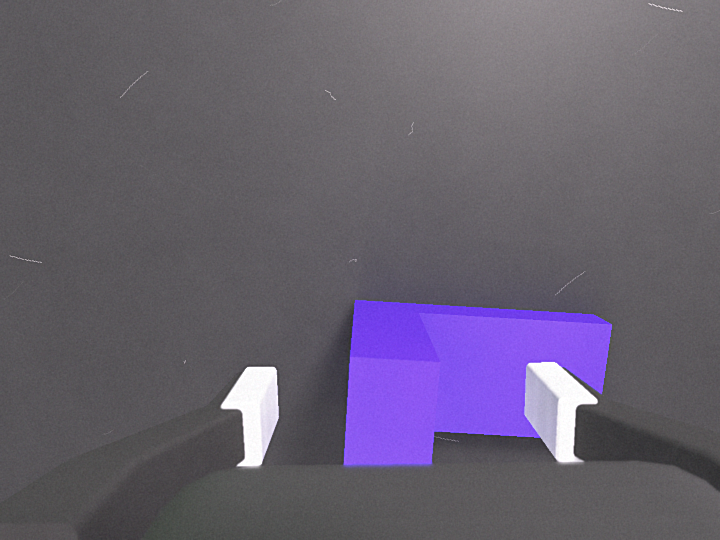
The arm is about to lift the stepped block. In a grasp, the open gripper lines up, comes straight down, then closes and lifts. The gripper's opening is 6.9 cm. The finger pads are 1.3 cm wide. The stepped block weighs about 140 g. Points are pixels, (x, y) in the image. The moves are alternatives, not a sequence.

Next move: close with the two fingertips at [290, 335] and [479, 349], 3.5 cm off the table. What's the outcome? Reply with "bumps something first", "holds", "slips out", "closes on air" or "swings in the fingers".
holds

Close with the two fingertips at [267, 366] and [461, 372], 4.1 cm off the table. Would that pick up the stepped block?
Yes.

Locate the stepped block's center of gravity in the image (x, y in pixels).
[435, 382]

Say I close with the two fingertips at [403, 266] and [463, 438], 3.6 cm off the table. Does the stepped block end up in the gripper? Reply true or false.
false

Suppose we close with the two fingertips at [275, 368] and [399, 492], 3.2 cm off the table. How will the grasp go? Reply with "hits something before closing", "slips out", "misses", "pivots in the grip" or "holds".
slips out

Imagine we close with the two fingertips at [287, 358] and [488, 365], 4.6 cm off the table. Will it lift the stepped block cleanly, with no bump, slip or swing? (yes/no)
yes
